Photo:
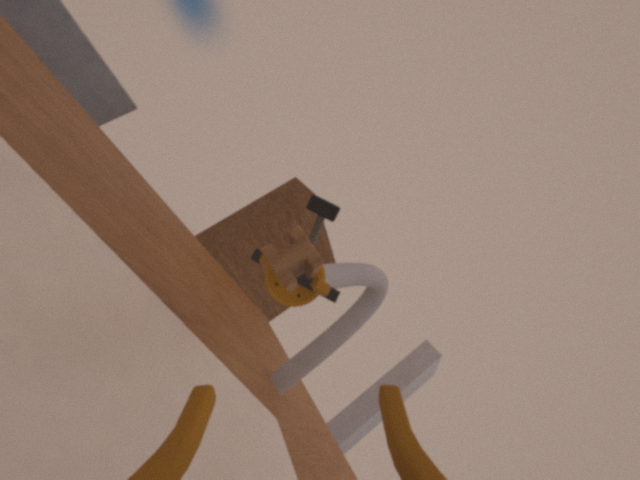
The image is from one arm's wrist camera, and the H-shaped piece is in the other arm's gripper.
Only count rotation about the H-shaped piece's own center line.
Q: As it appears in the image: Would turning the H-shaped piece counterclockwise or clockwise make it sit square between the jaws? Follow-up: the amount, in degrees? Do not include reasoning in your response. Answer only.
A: 28 degrees counterclockwise

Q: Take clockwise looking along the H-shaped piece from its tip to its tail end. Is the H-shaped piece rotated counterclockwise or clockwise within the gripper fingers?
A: Clockwise

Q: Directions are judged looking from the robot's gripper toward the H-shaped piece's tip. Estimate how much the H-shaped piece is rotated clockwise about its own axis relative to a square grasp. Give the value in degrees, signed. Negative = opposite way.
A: -28

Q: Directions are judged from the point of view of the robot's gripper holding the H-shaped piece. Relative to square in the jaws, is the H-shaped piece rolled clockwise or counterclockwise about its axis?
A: Counterclockwise
